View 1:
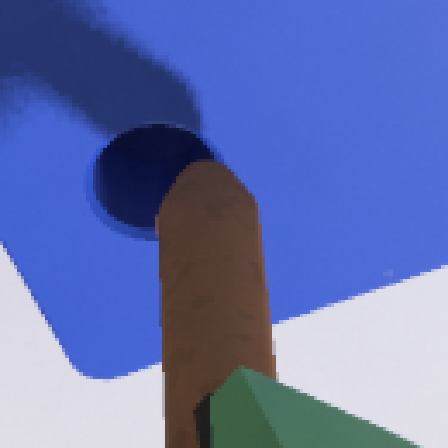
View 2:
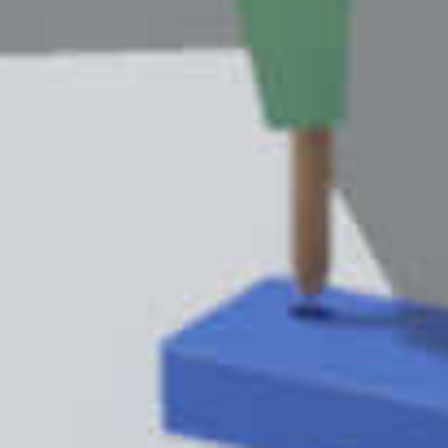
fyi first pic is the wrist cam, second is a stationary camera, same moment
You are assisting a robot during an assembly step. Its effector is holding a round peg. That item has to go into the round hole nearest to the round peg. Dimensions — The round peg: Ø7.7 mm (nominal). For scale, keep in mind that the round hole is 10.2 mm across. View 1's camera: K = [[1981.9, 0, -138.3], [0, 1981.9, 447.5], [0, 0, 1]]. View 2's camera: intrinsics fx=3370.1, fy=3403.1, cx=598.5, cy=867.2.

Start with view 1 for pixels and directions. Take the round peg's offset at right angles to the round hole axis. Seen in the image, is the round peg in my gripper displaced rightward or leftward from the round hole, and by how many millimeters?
Rightward, 3.9 mm
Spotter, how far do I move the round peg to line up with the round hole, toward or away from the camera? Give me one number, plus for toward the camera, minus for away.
-2.7 mm
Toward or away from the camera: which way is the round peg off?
Toward the camera
